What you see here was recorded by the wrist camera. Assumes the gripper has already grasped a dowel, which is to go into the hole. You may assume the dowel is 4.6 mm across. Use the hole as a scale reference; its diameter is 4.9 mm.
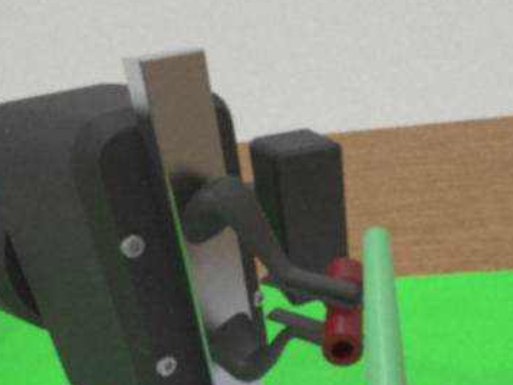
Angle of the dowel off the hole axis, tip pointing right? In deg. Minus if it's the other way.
0
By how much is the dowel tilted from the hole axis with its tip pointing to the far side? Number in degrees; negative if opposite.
-1
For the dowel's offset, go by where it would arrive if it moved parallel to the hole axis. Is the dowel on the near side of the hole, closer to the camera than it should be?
Yes
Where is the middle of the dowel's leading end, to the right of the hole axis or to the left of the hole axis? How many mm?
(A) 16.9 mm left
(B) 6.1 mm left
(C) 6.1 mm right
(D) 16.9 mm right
C
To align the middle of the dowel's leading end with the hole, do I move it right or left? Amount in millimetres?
left, 6.1 mm
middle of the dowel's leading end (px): (376, 239)
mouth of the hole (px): (342, 350)
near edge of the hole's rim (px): (342, 340)
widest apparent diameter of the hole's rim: 24 px
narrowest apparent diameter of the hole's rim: 19 px
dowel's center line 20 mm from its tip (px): (381, 306)
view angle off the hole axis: 38°
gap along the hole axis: 6.1 mm
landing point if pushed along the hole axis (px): (375, 224)
